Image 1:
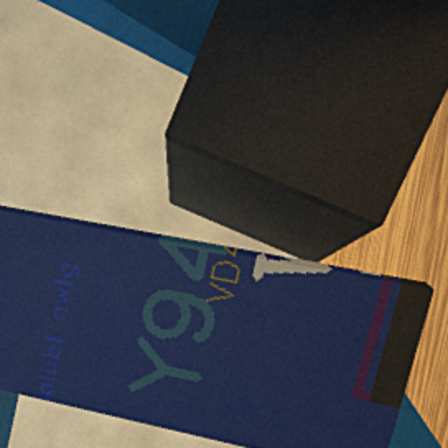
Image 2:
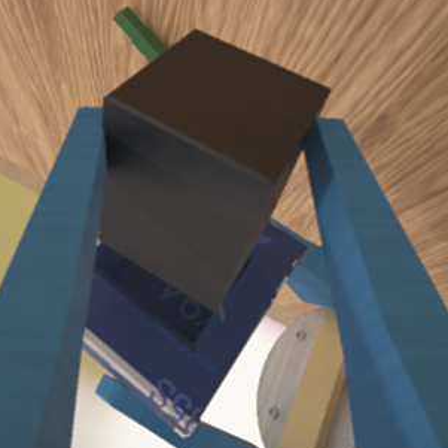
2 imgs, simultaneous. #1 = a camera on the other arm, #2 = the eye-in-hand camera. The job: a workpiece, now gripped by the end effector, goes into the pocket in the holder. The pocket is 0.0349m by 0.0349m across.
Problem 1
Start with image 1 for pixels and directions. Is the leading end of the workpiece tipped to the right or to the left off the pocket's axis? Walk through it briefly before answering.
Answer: Leading end at (253, 213)
30 mm back along its center line: (328, 44)
If it were straight, that would be at (295, 30)
The difference has a component of 36.0 px to the right
At about 6.03 px/mm, that's 36.0 / 6.03 = 6.0 mm
Its tail end leans asin(6.0 / 30) = 12° that way, so its leading end points to the left
So: left

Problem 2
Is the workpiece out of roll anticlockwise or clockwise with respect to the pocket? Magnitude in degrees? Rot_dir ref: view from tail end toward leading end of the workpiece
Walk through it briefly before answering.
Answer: Across its leading end, its midline runs from (169, 178) to (338, 250)
Matched to the pocket, that would run from (169, 180) to (340, 248)
So it's rolled about 5° anticlockwise
So: 5 degrees anticlockwise

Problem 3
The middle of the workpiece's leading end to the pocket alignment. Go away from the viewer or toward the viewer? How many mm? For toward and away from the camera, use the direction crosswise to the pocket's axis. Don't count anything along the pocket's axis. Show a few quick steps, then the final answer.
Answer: Image 1: leading end at (253, 213), pocket at (227, 272)
Image 2: leading end at (189, 229), pocket at (180, 251)
Let g be the gap along the axis, d the offset away from image 1's camera, and s the offset to the right in image 1
s ≈ 2.2 mm
In image 1 it looks 10.8 mm out along the axis: 0.99 g - 0.12 d = 10.8
In image 2 it looks 1.1 mm across the axis (right is positive): -0.9 d + 0.44 s = 1.1
Solving: g = 10.9 mm, d = -0.1 mm
So: 0.1 mm away

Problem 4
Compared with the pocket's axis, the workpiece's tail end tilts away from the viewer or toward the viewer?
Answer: away

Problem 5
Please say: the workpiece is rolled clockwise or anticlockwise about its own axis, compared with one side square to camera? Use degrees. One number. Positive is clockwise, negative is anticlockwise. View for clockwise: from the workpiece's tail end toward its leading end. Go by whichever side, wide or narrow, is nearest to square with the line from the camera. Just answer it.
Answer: -2

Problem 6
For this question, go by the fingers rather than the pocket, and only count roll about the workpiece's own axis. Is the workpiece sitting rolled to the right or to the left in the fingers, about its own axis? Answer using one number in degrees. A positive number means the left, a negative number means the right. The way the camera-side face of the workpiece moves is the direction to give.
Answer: 30
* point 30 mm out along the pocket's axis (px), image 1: (266, 97)
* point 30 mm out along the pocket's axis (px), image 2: (190, 201)
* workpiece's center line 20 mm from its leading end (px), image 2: (202, 180)
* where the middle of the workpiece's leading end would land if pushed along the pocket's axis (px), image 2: (185, 245)
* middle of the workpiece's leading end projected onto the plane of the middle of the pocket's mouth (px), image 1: (239, 275)
